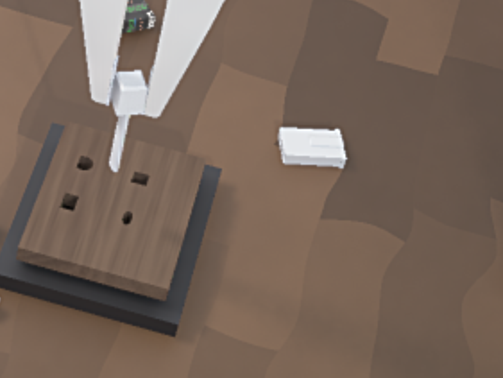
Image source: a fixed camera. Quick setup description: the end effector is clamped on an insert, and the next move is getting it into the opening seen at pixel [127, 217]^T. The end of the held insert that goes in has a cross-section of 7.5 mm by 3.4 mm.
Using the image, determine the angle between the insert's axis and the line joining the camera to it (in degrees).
45°
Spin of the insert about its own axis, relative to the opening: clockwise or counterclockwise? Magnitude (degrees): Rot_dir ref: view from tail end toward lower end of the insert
Hard to tell from this view: probably between 22° counterclockwise and 55° counterclockwise. I'd look again from closer, or from another side.
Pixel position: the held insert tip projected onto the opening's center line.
(137, 170)
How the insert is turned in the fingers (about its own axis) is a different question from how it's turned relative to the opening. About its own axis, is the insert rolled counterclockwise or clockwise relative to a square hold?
Counterclockwise
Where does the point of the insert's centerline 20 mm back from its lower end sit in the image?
(121, 130)
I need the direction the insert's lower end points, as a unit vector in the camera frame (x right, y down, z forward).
[-0.13, 0.68, 0.73]
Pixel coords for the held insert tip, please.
(113, 165)
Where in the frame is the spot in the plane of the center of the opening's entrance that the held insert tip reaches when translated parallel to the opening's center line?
(104, 213)
